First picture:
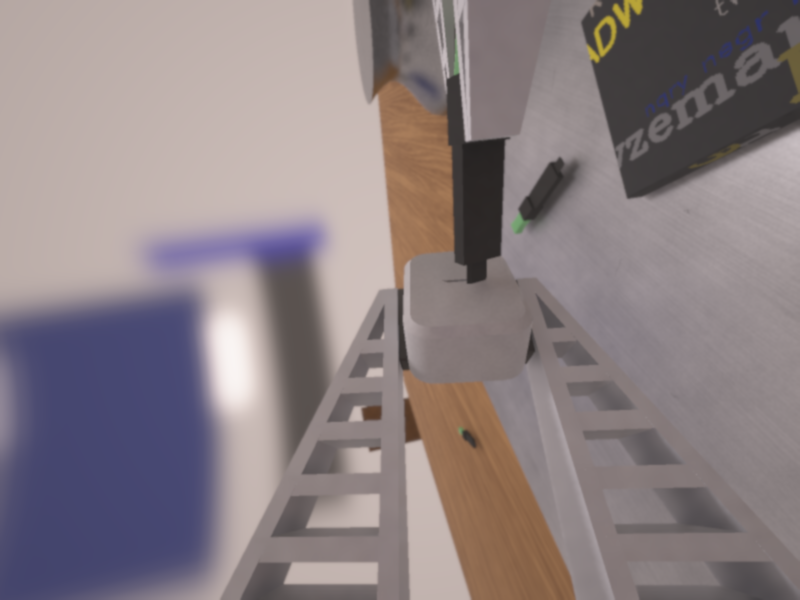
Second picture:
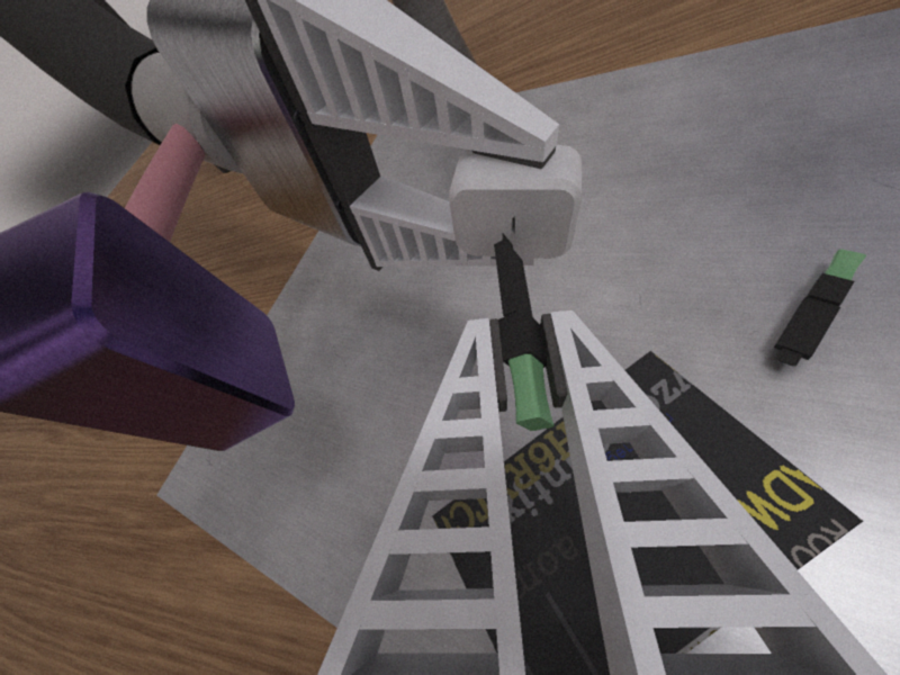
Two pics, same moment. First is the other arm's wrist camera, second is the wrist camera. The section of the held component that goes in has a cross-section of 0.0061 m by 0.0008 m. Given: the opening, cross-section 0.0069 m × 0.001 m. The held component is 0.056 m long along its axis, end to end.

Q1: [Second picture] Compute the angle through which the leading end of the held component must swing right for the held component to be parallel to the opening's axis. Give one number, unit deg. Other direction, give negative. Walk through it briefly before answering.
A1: Leading end at [506, 238]
50 mm back along its center line: [531, 398]
If it were straight, that would be at [483, 397]
The difference has a component of 48.0 px right
At about 4.56 px/mm, that's 48.0 / 4.56 = 10.5 mm
Its back end leans asin(10.5 / 50) = 12° that way, so its leading end points left
So: 12
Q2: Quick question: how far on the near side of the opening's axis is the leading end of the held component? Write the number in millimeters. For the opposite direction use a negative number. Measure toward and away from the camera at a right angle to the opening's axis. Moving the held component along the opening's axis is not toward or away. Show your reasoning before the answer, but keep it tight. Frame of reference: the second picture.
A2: The second picture: leading end at [506, 238], opening at [513, 224]
The first picture: leading end at [477, 281], opening at [456, 280]
Let g be the gap along the axis, d the offset away from the second picture's camera, and s the offset to the right in the second picture
s ≈ -1.4 mm
In the second picture it looks 4.1 mm out along the axis: 0.66 g + 0.75 d + 0.01 s = 4.1
In the first picture it looks 5.1 mm across the axis (right is positive): 1.0 d - 0.02 s = 5.1
Solving: g = 0.5 mm, d = 5.1 mm
So: -5.1
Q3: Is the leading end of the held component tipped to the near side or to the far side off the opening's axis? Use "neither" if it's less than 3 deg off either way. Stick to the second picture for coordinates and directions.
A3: neither
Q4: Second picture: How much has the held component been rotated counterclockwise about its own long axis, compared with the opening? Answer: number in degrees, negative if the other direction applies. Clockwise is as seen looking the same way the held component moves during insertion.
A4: 29
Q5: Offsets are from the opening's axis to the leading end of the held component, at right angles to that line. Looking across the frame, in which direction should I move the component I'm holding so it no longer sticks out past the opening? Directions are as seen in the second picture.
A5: To the right.
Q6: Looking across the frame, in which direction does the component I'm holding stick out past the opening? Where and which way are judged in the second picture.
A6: To the left.
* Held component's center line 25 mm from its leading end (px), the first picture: [478, 168]
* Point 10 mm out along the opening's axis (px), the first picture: [456, 243]
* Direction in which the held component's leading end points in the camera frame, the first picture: [0.10, 0.91, 0.40]
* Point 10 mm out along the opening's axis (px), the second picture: [509, 250]
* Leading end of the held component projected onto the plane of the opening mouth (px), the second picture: [506, 237]
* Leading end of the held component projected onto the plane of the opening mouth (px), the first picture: [477, 283]
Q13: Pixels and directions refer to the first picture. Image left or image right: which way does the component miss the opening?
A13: Image right
